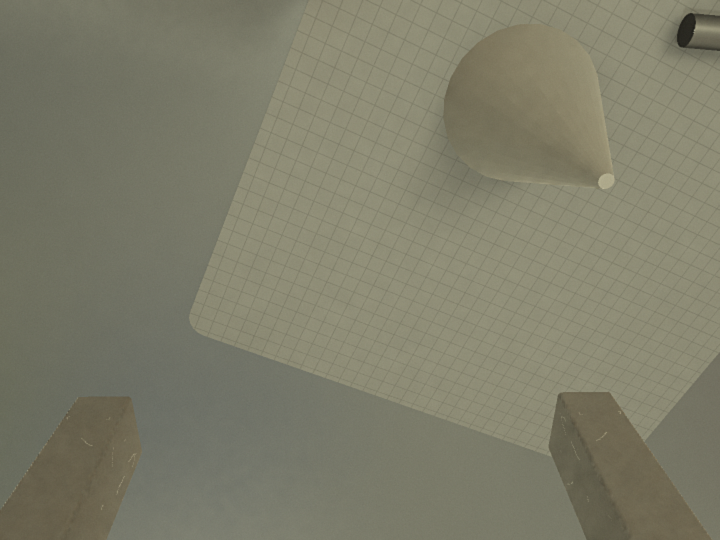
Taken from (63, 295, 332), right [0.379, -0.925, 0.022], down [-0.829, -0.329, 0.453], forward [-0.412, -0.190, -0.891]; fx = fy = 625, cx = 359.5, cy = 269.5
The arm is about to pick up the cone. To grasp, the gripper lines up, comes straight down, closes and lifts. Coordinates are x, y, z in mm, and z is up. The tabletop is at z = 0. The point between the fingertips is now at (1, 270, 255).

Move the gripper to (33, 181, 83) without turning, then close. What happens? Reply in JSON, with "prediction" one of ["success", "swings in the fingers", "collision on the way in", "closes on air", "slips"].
{"prediction": "success"}

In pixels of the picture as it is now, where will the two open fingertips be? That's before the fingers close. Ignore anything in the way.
(494, 146) and (653, 146)
